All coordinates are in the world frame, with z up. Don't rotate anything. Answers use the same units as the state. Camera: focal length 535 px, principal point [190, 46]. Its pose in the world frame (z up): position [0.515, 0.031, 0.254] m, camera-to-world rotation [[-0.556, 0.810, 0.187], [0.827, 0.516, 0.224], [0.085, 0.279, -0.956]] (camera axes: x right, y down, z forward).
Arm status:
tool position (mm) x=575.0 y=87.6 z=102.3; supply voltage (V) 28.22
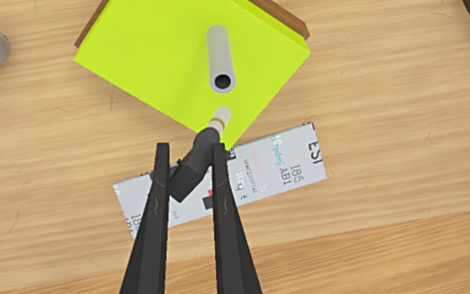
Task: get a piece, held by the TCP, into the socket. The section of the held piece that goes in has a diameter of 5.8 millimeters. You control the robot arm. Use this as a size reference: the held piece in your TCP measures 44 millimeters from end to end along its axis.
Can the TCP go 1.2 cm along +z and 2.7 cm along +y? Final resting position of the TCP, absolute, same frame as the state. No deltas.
x=575.0 y=114.6 z=114.3
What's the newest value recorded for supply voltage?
28.22 V
